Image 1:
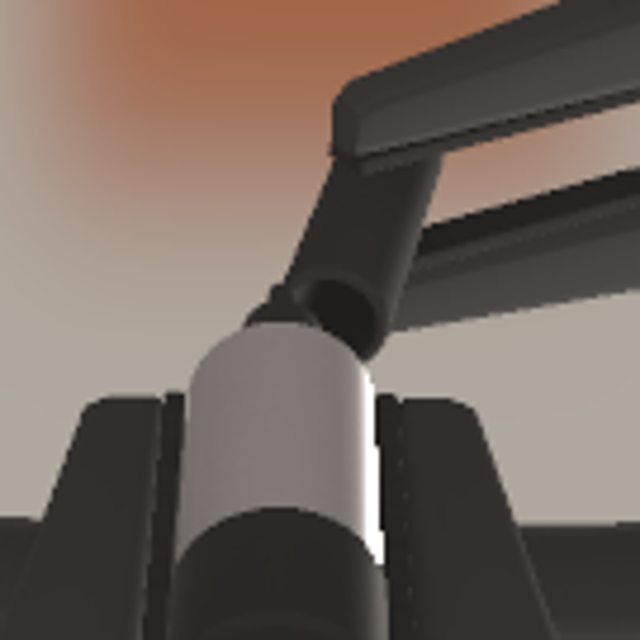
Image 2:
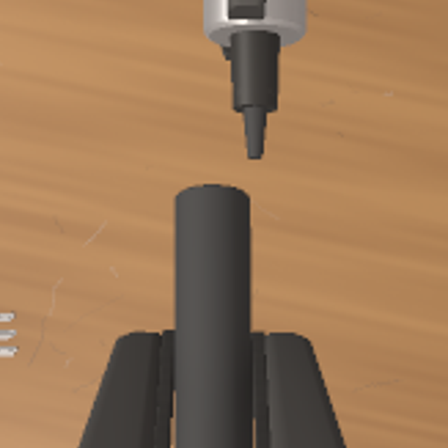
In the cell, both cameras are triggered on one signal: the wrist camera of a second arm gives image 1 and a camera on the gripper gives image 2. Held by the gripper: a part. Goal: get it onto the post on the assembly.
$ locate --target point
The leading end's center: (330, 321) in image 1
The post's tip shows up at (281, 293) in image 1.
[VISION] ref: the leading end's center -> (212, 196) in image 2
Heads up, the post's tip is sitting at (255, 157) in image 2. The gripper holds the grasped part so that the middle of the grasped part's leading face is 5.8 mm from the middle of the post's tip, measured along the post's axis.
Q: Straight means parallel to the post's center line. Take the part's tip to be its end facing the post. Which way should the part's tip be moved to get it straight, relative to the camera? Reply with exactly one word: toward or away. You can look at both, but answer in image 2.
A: toward
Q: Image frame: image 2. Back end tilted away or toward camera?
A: toward
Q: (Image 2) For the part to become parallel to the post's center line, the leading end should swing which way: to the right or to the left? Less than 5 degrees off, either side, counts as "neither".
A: neither
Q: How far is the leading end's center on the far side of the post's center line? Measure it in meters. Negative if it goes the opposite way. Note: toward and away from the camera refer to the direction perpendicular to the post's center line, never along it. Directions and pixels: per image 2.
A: -0.0042
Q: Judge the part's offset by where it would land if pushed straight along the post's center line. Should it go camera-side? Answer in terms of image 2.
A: No.
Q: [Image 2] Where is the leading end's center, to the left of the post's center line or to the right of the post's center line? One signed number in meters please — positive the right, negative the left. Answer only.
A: -0.0054
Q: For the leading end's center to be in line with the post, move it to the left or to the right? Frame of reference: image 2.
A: right
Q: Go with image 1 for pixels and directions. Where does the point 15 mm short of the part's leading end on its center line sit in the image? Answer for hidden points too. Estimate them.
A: (361, 238)
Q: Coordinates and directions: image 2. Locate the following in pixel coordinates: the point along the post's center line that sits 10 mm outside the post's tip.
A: (255, 234)
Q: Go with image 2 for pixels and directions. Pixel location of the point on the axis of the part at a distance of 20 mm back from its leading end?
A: (213, 351)
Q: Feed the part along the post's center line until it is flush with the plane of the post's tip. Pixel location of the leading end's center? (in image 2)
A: (212, 151)
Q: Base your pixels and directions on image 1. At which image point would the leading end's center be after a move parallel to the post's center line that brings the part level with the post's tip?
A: (331, 356)
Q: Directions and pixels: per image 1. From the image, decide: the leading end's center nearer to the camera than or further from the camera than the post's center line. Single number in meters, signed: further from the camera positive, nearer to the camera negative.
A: 0.0057
